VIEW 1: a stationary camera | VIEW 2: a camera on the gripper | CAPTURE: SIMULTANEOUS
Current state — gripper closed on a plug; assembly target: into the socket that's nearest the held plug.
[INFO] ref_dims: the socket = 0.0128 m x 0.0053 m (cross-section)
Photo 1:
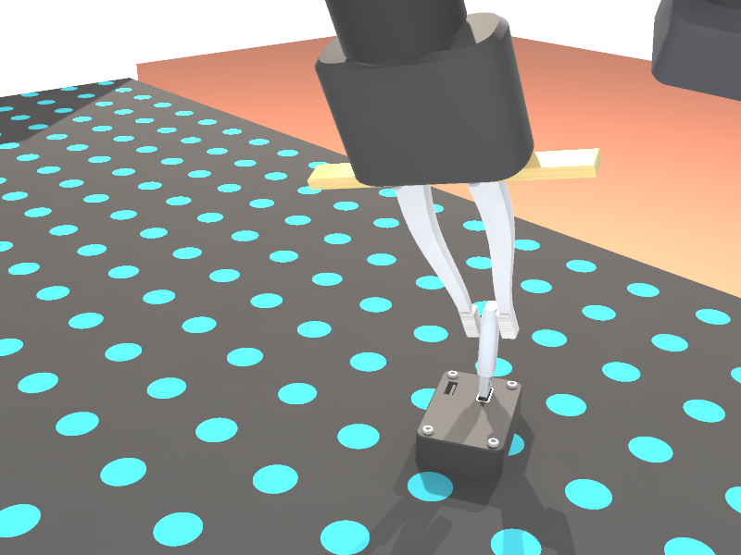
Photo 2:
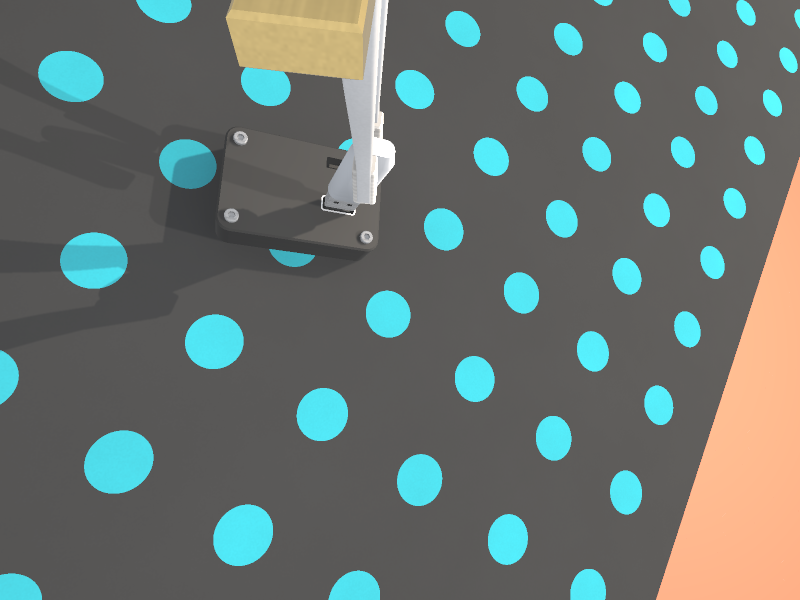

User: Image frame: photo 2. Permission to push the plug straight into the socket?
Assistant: Yes. It's lined up and straight, so push it straight in.
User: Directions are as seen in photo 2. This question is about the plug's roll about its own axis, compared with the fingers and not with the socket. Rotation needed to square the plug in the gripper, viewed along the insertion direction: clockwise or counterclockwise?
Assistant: Clockwise
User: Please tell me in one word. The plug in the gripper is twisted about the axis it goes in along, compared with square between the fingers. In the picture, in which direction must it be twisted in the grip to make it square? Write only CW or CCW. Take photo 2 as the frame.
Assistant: CW
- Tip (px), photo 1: [485, 390]
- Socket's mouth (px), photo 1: [484, 394]
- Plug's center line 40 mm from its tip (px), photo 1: [490, 320]
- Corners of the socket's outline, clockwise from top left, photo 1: [482, 386], [492, 388], [487, 401], [477, 400]
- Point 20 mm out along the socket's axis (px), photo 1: [487, 360]
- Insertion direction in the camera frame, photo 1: [-0.01, 0.90, 0.43]
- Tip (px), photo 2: [339, 203]
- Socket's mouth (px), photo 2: [338, 205]
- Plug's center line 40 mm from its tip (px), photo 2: [370, 159]
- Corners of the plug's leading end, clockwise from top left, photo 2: [325, 195], [354, 201], [353, 211], [324, 206]
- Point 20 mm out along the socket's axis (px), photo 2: [351, 185]
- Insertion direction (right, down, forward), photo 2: [-0.36, 0.17, 0.92]
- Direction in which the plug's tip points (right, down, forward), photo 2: [-0.36, 0.17, 0.92]
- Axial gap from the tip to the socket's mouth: 2 mm
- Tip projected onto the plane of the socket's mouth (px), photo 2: [338, 205]
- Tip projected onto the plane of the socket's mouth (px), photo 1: [484, 394]
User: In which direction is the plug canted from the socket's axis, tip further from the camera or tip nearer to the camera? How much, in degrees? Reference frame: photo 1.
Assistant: 0°
